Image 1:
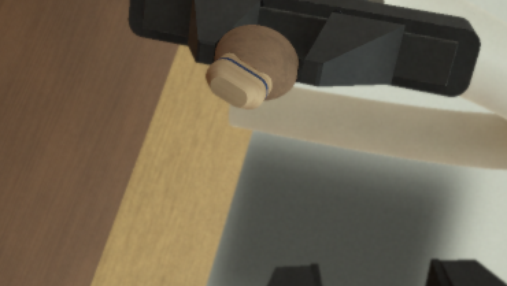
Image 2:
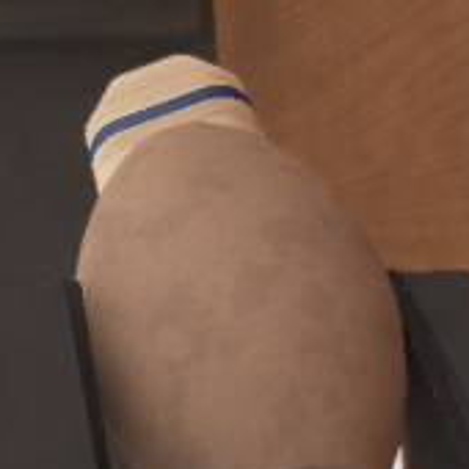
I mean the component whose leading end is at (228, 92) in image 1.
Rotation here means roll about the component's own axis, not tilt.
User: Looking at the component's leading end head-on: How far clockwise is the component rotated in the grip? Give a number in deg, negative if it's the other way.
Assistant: +21
